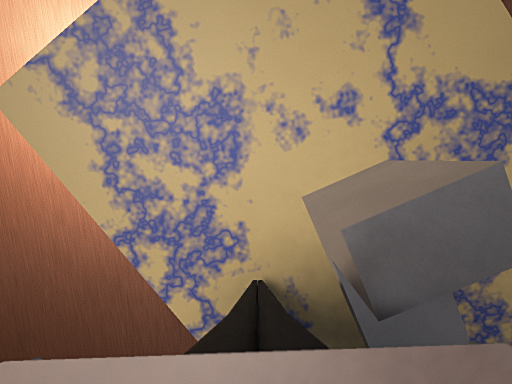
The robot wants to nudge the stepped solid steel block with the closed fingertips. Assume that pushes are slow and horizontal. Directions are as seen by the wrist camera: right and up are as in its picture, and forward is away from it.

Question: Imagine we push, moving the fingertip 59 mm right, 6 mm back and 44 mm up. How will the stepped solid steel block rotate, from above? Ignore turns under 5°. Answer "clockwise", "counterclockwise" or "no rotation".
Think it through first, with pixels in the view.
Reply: The push goes from [257, 285] to [380, 197].
In the view, it goes mostly right.
The center of mass is at [387, 249]. Projected to the push's height, it's at [369, 236].
The push's line passes above the center of mass.
Pushing right, above the center of mass, turns it clockwise.
Answer: clockwise
